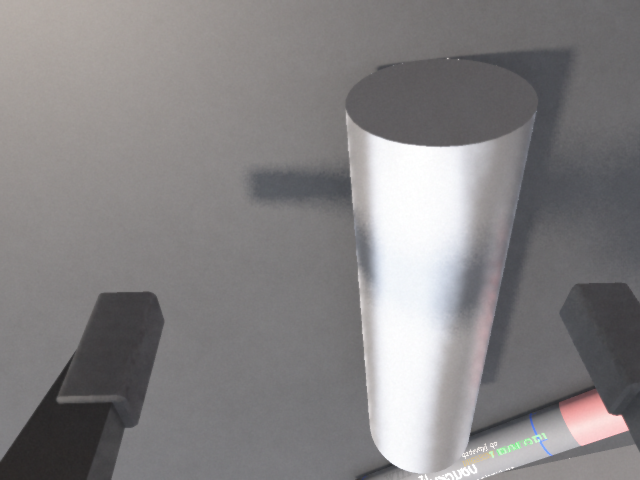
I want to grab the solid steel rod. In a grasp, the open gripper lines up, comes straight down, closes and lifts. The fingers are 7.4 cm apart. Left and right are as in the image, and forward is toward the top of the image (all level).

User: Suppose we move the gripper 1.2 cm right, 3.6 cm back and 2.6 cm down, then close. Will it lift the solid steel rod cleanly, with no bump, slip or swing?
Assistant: Yes

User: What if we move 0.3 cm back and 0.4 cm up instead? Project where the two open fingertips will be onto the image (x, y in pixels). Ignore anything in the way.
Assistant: (161, 333) and (566, 325)

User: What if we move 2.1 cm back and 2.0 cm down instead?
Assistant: (197, 301) and (503, 295)
